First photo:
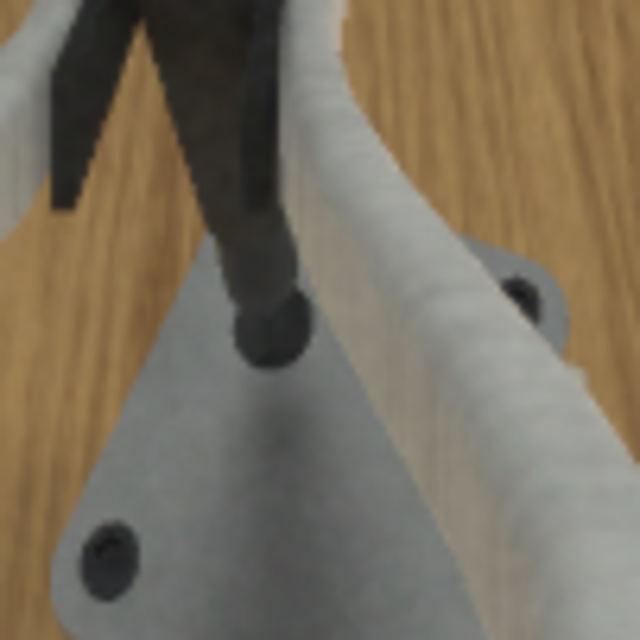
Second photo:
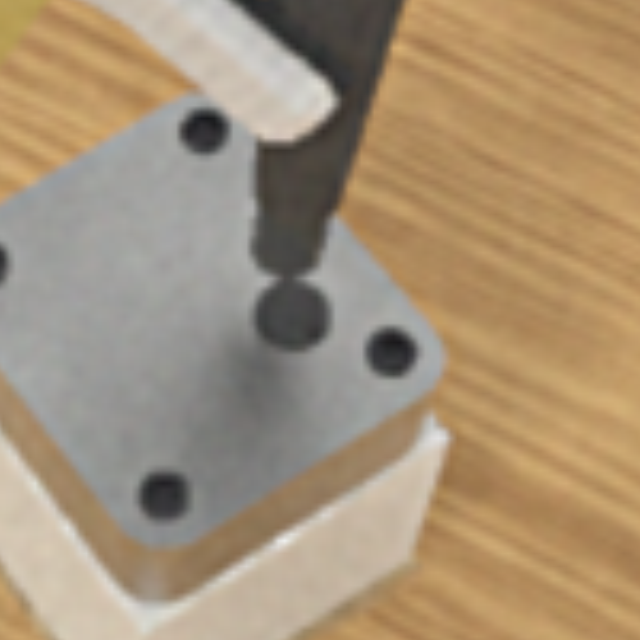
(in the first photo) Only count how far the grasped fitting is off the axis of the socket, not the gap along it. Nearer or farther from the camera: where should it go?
farther
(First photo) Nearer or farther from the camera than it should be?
nearer
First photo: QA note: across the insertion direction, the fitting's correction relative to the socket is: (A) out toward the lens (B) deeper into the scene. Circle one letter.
B
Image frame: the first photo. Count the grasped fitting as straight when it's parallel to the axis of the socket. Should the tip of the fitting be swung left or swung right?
It should be swung left.
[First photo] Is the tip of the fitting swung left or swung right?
It's swung right.
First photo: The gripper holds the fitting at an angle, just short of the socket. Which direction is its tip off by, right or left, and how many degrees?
Right, 3 degrees
